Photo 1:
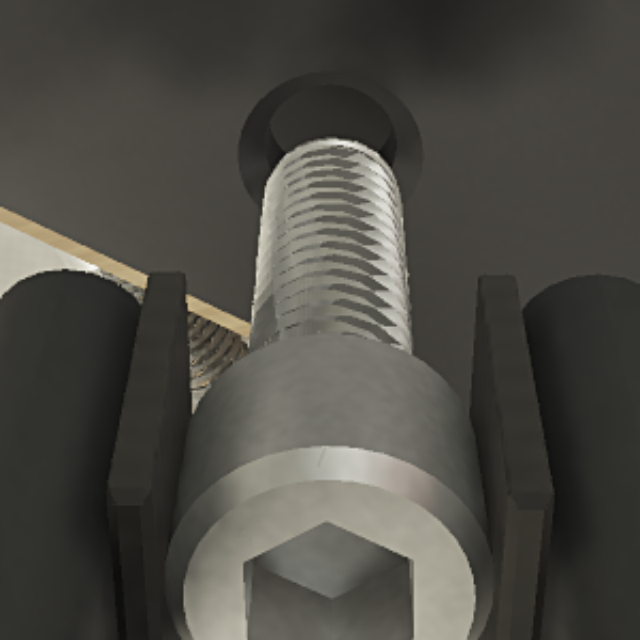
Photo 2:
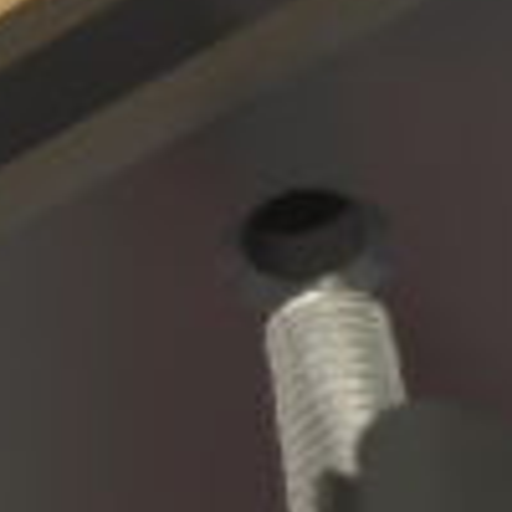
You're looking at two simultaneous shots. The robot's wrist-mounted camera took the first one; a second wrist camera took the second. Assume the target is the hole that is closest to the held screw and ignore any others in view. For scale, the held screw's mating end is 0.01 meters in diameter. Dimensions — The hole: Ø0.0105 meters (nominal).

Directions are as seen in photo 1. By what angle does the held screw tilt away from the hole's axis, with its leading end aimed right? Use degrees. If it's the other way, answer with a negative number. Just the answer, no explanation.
0
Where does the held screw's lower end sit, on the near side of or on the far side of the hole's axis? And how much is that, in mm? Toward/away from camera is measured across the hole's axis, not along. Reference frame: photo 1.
Near side, 0.8 mm
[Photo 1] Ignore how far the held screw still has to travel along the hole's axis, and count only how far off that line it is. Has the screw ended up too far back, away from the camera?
No
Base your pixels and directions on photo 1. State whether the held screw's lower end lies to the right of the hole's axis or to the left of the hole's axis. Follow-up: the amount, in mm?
Right, 0.2 mm
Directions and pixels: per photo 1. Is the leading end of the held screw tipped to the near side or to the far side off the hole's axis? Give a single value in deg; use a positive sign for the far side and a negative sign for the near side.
0
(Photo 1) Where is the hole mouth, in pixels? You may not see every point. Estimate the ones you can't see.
[330, 156]
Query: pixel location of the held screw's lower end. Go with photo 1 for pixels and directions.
[332, 196]
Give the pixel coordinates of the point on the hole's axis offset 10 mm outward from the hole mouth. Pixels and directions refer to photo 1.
[329, 220]
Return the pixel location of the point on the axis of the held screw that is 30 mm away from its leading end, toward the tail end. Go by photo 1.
[330, 474]
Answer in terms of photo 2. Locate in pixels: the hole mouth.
[308, 254]
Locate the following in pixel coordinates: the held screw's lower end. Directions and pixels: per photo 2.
[327, 329]
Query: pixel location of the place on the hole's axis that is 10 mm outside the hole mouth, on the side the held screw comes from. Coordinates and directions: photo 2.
[323, 345]
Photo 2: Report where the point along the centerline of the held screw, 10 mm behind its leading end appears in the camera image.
[344, 427]
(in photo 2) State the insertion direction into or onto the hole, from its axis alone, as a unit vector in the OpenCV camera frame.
[-0.10, -0.78, 0.62]
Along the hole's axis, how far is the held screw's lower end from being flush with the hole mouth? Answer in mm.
7.9 mm
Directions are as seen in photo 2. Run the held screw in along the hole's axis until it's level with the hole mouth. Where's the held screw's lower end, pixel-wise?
[315, 258]
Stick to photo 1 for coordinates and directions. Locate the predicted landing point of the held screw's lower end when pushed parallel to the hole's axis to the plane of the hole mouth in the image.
[332, 147]
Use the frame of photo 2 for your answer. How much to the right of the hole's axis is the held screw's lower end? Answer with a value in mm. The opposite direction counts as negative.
+0.5
